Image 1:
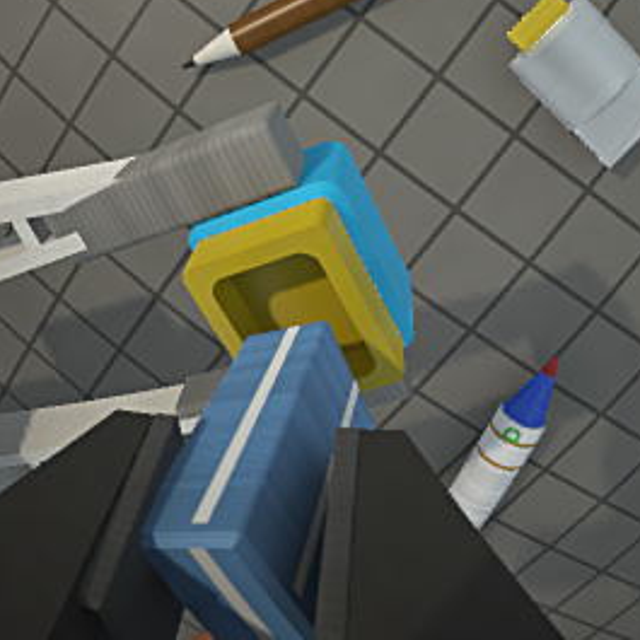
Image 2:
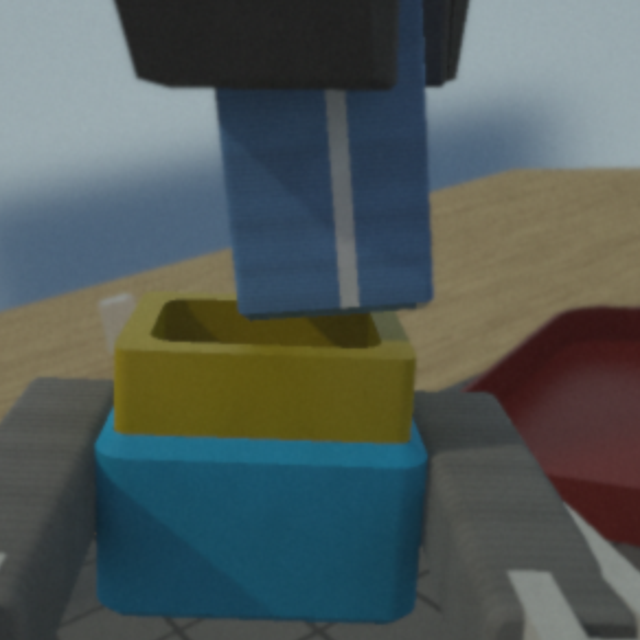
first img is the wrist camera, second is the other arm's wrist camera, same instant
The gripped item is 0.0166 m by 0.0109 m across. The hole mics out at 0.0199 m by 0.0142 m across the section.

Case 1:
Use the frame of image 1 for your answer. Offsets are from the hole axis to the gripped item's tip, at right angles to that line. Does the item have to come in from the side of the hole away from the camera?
Yes

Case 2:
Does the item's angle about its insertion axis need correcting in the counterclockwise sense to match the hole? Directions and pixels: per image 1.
Yes.

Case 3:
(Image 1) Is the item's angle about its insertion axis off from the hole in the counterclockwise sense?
No.

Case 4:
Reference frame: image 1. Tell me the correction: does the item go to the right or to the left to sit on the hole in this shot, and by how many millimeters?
To the left, 3.1 millimeters

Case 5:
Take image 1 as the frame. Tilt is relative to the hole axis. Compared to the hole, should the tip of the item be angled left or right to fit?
Left.

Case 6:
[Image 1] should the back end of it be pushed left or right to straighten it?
right

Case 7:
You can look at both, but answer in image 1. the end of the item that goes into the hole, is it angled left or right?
right

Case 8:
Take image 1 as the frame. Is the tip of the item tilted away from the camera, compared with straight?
Yes

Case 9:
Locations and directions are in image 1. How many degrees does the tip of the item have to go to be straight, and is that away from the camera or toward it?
4°, toward the camera

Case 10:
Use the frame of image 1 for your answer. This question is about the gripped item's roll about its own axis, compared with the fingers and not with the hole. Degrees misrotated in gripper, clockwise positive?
-19°

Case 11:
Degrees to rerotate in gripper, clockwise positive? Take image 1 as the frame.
+19°

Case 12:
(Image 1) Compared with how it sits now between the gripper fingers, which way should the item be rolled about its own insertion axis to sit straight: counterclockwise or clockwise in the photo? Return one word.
clockwise
